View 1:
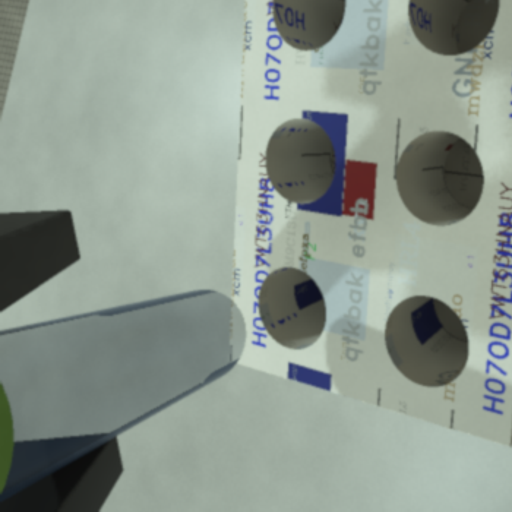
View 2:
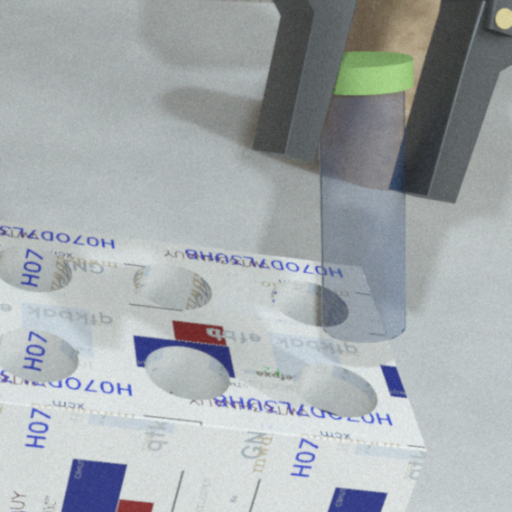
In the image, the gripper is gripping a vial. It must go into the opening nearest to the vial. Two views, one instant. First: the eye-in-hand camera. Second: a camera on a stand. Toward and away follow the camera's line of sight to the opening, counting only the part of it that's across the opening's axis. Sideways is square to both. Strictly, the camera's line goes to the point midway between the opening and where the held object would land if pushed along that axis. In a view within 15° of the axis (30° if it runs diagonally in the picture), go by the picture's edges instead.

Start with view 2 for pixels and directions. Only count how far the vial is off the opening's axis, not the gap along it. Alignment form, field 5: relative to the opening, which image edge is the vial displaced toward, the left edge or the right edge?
Right edge
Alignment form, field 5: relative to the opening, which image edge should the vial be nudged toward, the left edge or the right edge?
Left edge
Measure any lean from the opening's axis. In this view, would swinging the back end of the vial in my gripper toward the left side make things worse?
Yes
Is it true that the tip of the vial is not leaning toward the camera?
No
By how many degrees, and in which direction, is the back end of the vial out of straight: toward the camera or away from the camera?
12.5°, away from the camera
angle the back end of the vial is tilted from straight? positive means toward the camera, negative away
-12.5°
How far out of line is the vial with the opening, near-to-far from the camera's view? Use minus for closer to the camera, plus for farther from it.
-5.0 mm
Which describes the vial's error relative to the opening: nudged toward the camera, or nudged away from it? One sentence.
It's nudged toward the camera.
